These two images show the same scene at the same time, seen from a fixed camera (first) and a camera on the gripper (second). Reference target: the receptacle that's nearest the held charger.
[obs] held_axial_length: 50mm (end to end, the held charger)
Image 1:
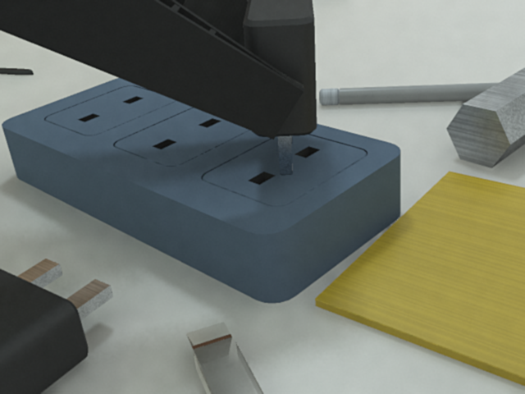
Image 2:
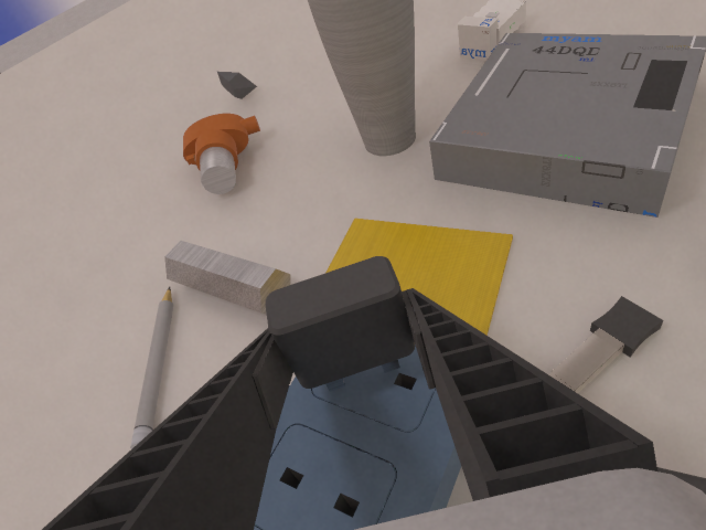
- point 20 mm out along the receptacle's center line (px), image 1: (280, 106)
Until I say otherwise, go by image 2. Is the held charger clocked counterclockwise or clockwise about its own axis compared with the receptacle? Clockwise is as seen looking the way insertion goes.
counterclockwise
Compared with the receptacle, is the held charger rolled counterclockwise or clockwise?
counterclockwise
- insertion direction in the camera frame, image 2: [0.22, 0.65, 0.72]
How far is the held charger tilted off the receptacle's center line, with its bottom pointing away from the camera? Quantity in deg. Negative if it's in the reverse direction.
-2
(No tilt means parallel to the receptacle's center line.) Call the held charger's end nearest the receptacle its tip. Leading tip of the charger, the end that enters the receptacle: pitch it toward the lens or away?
Away
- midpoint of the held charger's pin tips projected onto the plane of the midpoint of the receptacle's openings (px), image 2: (364, 376)
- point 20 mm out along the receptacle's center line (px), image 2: (368, 343)
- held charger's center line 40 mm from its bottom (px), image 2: (337, 310)
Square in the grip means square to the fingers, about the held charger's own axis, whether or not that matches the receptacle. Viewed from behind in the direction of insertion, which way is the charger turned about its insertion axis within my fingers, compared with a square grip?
Anticlockwise
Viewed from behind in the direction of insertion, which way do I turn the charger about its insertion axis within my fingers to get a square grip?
Clockwise
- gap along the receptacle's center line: 0.2 mm
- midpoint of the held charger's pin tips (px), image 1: (286, 155)
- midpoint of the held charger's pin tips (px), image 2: (364, 376)
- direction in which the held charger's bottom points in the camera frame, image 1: [0.06, 0.87, 0.48]
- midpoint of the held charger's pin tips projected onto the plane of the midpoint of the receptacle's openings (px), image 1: (286, 156)
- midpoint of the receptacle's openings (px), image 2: (379, 372)
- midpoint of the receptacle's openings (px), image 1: (285, 164)
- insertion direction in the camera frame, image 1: [0.10, 0.87, 0.48]
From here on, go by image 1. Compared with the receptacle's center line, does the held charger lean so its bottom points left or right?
left
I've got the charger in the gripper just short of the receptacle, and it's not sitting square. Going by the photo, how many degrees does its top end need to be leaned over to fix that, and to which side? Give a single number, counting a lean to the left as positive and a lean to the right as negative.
2°
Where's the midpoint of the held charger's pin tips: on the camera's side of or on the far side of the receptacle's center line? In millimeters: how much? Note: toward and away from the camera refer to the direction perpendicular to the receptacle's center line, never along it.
far side, 5.9 mm
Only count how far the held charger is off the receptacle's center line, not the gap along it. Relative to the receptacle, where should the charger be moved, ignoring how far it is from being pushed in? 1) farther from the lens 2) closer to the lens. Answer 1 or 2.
2
